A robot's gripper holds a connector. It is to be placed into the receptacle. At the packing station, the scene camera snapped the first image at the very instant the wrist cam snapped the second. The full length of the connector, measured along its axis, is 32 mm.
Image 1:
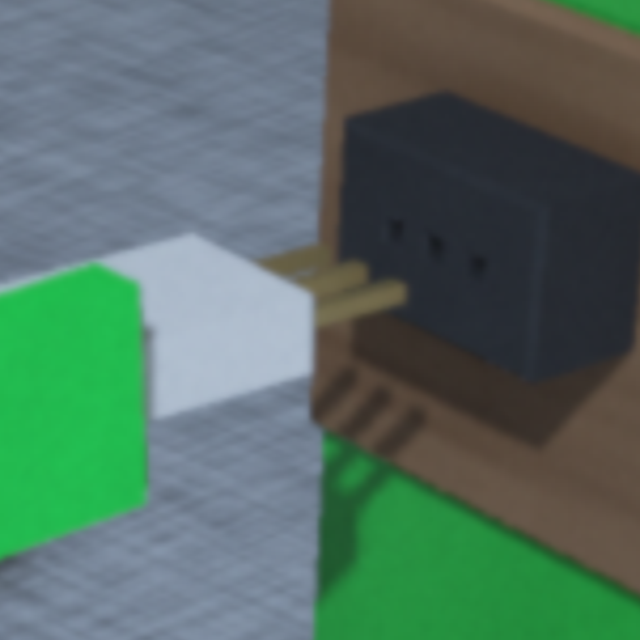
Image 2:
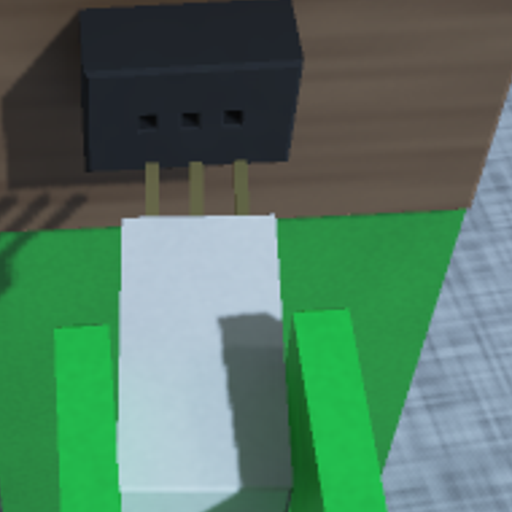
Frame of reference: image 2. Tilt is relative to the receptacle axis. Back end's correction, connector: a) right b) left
a
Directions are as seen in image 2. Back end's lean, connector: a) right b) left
b
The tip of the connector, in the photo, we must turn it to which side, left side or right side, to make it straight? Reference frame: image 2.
left
